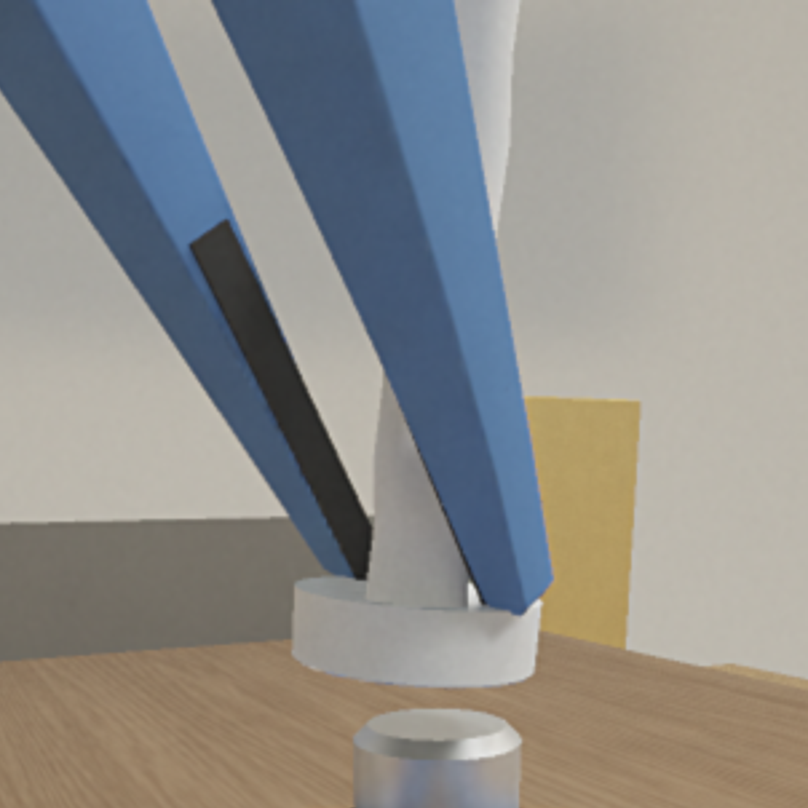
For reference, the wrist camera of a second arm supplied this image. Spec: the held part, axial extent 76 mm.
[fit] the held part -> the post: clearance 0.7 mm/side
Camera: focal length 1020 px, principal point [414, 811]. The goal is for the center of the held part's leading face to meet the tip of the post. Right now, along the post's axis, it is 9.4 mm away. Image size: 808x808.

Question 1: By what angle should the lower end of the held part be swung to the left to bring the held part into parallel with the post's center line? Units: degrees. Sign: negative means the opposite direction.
-4
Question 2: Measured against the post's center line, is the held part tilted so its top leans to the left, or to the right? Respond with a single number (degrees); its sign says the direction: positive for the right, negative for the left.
4
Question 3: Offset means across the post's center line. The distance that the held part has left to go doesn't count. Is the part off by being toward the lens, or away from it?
Toward the lens, 7 mm.
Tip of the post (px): [436, 723]
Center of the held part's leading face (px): [413, 662]
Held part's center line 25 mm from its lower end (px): [429, 446]
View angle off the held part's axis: 79°
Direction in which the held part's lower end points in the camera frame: [-0.07, 0.94, 0.32]
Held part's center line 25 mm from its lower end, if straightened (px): [413, 446]
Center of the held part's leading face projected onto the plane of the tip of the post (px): [413, 736]
